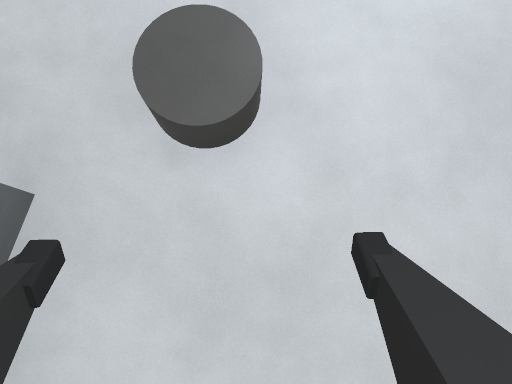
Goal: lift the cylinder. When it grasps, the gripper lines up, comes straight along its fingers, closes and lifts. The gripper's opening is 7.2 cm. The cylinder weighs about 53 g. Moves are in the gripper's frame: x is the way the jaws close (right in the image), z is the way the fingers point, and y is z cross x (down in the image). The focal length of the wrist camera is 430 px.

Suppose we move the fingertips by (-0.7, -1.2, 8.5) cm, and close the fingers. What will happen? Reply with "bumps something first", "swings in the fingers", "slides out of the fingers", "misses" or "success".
success
